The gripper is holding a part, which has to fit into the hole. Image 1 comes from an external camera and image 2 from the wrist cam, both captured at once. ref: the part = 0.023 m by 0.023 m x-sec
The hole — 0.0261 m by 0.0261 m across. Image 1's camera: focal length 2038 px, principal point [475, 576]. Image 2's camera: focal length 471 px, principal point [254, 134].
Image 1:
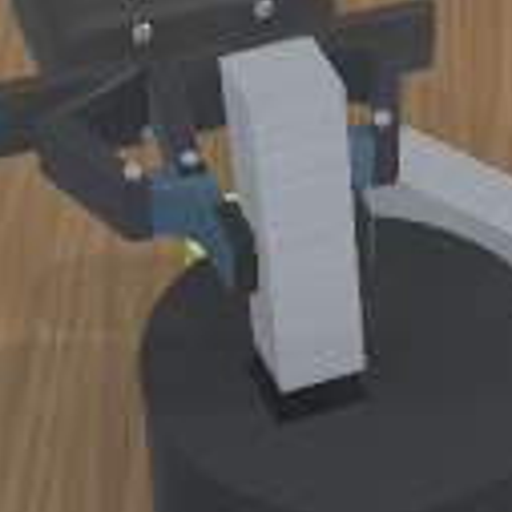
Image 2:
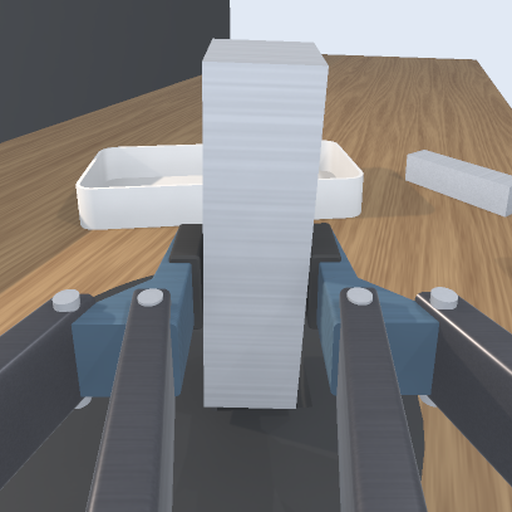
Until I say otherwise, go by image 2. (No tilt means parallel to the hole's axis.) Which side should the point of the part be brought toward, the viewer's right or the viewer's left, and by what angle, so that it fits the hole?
The viewer's right, 2°

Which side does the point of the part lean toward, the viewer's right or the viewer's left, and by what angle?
The viewer's left, 2°

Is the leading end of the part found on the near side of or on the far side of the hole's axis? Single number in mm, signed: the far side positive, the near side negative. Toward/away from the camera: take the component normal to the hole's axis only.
-4.3

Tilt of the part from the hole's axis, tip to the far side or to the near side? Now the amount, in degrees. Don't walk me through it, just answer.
5° to the far side
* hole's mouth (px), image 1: [305, 379]
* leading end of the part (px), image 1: [309, 354]
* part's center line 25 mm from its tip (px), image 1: [301, 279]
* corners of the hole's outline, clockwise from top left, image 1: [241, 359], [332, 334], [370, 398], [278, 425]
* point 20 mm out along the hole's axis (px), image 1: [305, 324]
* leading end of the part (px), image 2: [250, 369]
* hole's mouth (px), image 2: [259, 370]
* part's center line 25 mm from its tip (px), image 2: [253, 295]
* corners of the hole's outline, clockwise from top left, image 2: [214, 339], [299, 337], [312, 407], [210, 411]
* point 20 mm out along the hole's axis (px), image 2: [259, 309]
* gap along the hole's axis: 4.3 mm
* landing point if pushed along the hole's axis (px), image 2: [250, 382]
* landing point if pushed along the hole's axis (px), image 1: [309, 366]
